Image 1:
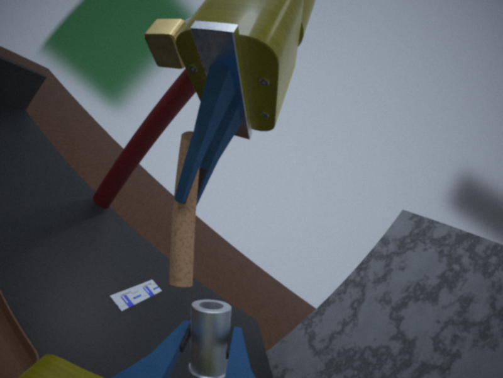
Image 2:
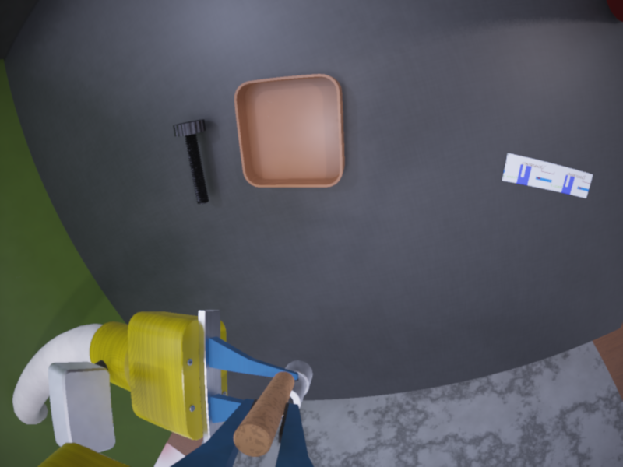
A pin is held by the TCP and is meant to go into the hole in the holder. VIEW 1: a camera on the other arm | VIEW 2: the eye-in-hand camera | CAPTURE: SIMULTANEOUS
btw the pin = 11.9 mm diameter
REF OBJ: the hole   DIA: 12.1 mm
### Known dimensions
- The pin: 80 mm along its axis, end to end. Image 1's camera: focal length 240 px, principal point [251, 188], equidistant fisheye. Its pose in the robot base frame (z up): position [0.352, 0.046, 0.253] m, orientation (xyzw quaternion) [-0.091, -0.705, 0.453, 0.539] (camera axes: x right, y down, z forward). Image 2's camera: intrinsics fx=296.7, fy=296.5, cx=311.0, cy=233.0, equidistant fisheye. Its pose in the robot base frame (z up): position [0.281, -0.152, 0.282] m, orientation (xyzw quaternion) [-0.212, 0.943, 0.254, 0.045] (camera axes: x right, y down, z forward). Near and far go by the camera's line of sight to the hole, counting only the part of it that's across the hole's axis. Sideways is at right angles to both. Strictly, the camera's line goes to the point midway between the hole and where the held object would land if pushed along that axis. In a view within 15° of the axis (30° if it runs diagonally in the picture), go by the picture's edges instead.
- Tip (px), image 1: [180, 285]
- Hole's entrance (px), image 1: [211, 305]
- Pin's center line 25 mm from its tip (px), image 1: [182, 236]
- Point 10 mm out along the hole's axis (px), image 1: [212, 286]
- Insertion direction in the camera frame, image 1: [-0.07, 0.98, -0.17]
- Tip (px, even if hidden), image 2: [283, 381]
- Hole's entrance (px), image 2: [283, 402]
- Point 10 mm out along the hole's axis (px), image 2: [280, 408]
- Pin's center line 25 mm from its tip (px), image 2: [277, 393]
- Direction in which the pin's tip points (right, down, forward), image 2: [0.03, 0.24, 0.97]
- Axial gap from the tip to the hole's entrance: 0.0077 m
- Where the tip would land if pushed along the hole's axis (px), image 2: [286, 377]
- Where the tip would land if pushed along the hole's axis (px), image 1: [180, 299]
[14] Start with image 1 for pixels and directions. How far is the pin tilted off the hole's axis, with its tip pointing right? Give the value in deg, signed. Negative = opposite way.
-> 1
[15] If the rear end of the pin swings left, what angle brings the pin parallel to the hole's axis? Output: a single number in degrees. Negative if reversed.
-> -1
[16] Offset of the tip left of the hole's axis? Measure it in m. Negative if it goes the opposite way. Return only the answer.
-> 0.0155
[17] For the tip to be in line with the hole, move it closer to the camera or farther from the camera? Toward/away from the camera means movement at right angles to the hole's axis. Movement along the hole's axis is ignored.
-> Closer
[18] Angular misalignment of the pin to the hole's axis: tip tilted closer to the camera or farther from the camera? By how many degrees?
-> 3 degrees closer
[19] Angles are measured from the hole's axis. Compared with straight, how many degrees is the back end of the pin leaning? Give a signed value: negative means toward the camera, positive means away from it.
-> +3°
